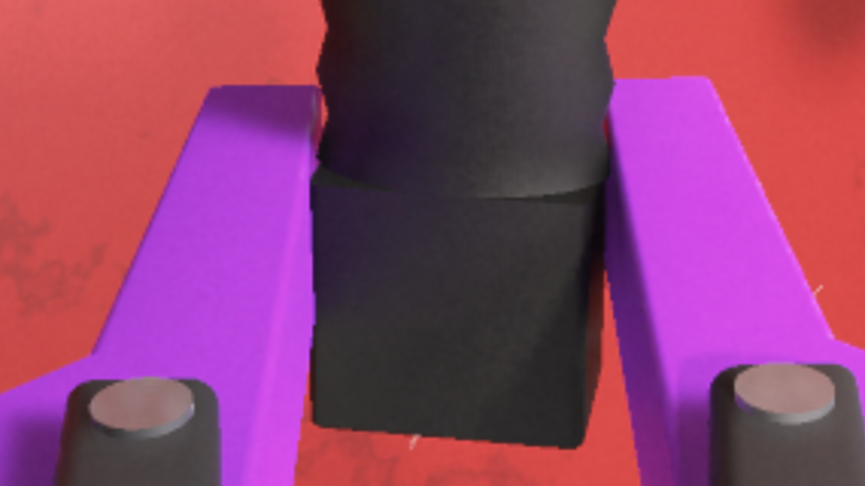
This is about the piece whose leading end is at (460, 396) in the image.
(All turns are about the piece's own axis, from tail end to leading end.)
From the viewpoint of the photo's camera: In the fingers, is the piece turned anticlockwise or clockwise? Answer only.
clockwise
